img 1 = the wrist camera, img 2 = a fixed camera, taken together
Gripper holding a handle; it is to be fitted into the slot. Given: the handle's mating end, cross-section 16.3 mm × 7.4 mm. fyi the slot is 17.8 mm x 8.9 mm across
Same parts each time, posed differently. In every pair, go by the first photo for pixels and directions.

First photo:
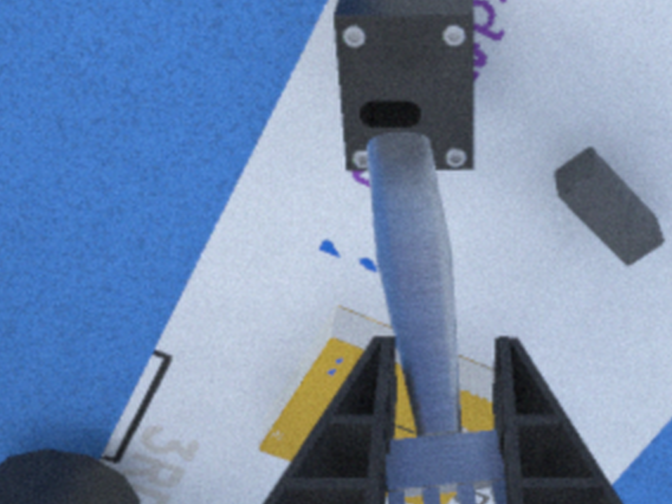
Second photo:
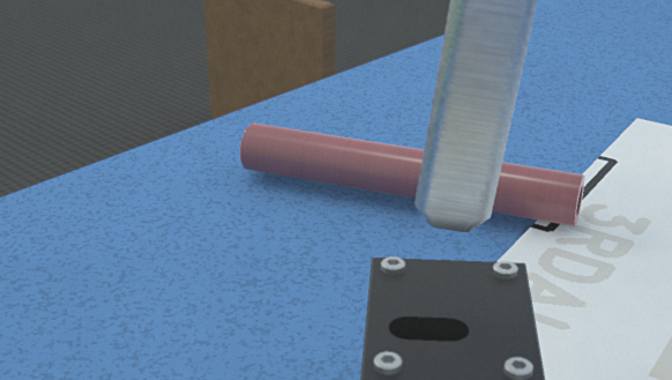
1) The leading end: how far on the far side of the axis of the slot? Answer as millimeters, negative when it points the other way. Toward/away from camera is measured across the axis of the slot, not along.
-5.6

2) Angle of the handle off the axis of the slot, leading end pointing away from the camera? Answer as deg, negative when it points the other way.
2
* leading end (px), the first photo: [397, 139]

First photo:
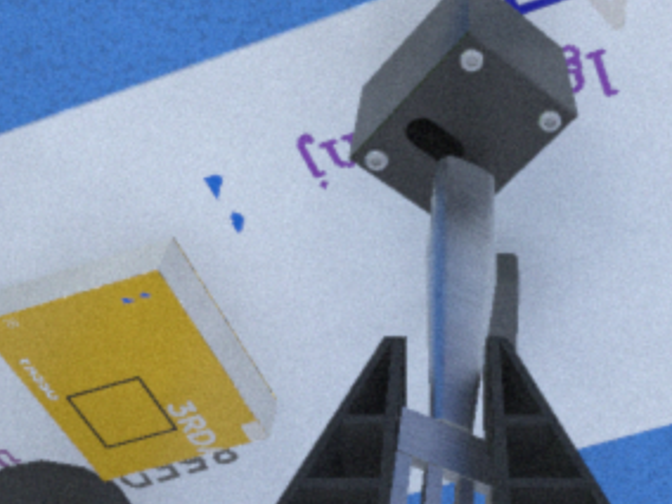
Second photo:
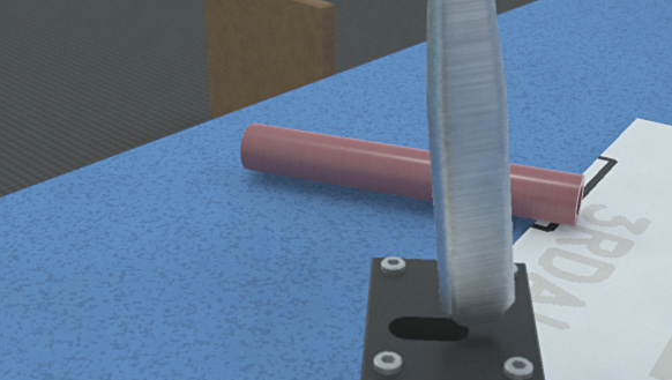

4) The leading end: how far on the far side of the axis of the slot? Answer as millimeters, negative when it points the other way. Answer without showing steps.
6.7

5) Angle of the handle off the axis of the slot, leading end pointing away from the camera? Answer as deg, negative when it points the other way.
8
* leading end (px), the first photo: [466, 169]

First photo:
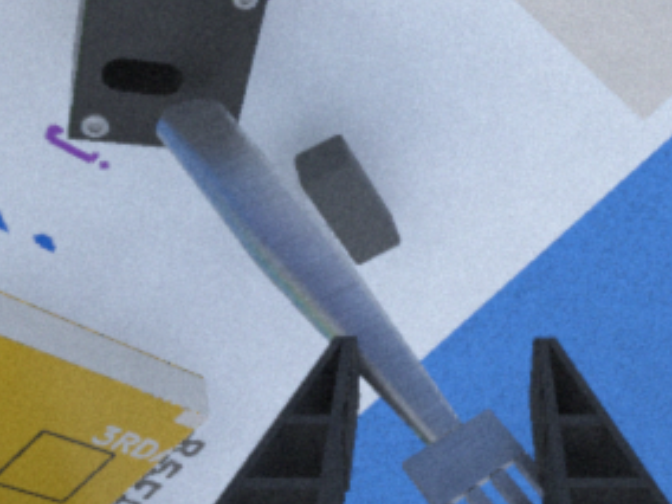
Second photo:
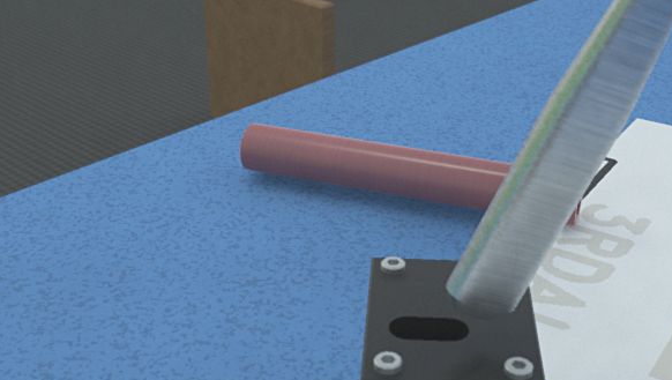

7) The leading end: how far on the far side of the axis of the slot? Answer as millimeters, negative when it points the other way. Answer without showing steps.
5.0

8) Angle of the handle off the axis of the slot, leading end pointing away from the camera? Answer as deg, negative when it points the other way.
-5
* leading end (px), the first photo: [182, 110]

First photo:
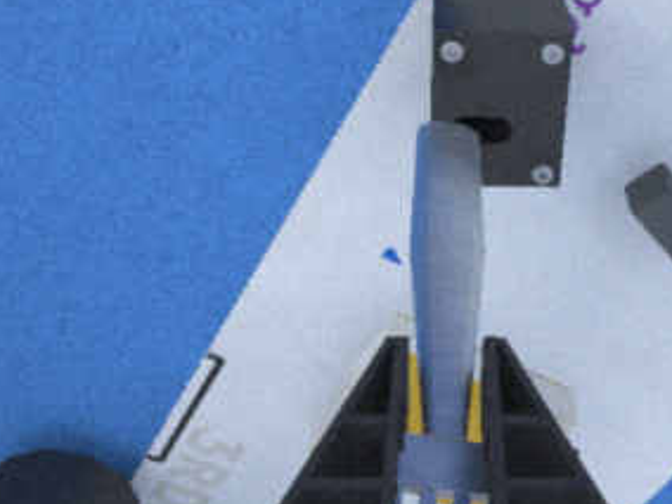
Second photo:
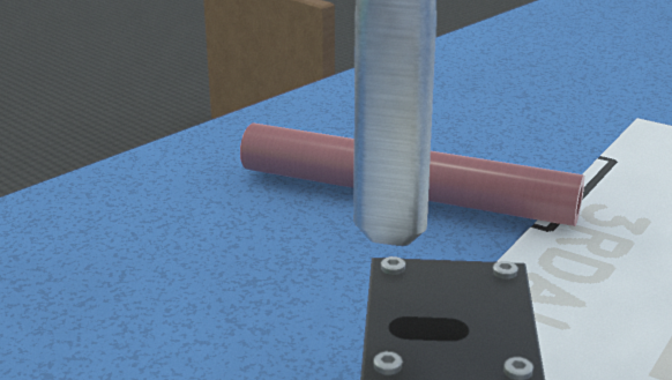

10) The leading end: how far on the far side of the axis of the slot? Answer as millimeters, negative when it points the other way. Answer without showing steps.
-10.2

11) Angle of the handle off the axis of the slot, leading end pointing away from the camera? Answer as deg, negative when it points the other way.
0
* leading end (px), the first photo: [448, 129]

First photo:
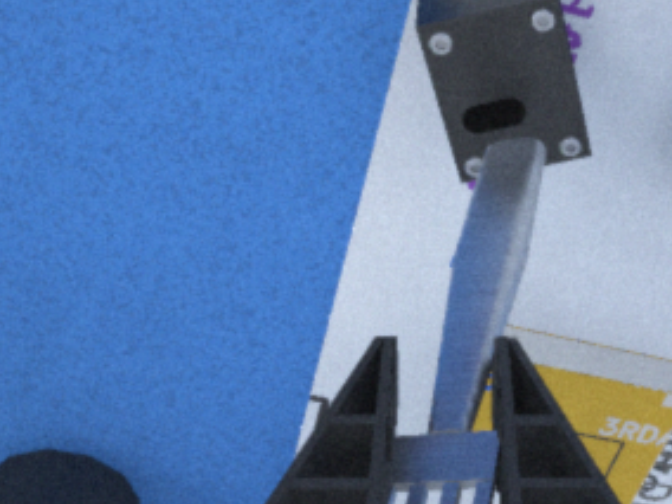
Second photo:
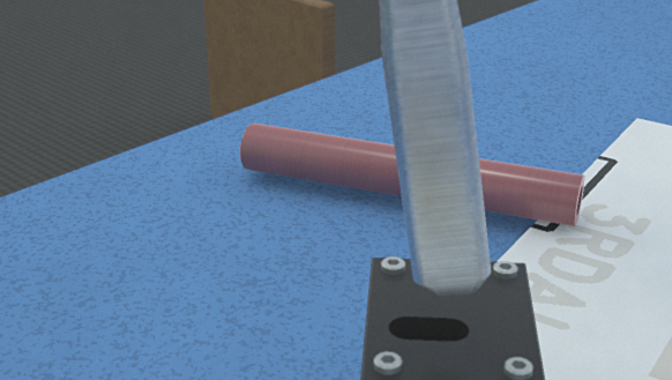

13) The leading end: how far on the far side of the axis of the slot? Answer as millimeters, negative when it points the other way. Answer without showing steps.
2.9

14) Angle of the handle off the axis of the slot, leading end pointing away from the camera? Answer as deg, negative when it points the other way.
3
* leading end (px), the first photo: [516, 146]

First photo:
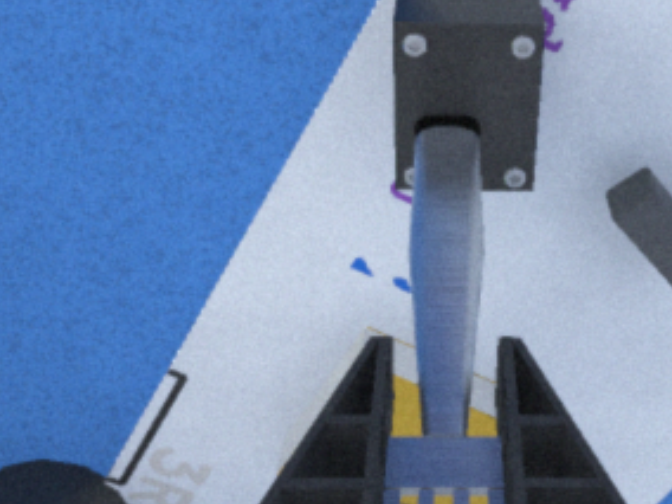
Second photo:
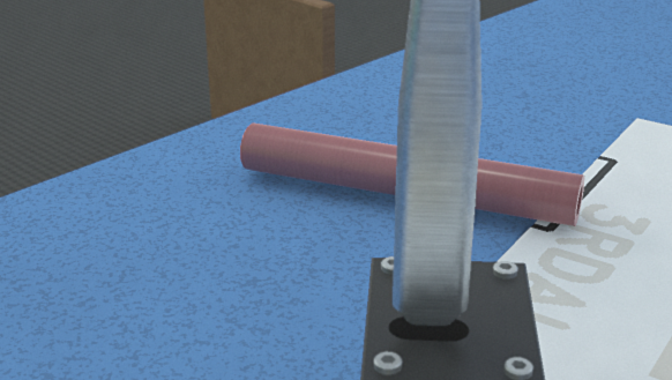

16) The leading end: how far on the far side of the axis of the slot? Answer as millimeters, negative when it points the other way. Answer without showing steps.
0.0

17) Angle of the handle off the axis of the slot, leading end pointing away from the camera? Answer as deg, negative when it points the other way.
0
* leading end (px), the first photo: [447, 134]
